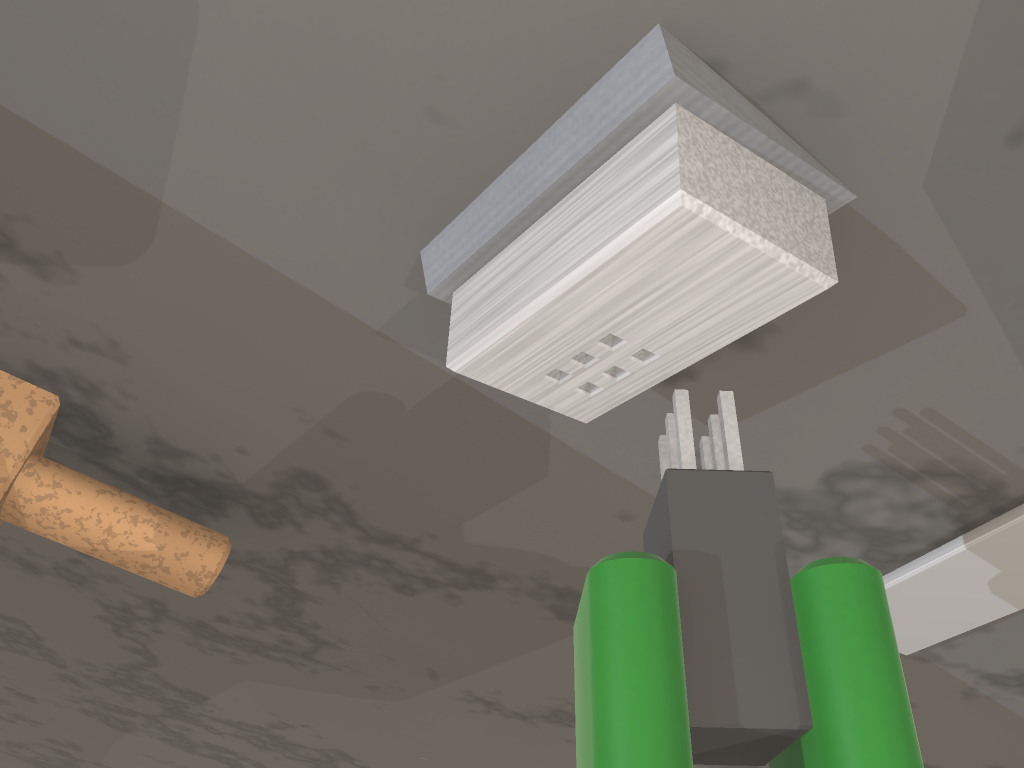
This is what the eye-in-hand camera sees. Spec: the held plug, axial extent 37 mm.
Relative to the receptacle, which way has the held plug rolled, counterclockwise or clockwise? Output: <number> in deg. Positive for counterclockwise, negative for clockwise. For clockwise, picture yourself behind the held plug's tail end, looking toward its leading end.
+34
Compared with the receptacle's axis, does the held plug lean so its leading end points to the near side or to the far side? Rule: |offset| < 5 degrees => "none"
none
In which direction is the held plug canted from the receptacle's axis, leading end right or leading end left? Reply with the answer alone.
left
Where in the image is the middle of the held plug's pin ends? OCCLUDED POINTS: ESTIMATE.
(693, 417)
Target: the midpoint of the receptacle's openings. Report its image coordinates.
(599, 367)
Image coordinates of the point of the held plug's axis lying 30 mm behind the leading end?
(721, 673)
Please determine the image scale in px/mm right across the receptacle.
8.2
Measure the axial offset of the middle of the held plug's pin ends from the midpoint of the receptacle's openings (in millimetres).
6.7 mm
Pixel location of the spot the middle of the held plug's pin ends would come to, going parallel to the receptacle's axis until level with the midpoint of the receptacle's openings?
(691, 368)
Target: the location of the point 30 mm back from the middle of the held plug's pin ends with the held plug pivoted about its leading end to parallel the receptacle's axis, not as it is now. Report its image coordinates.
(709, 677)
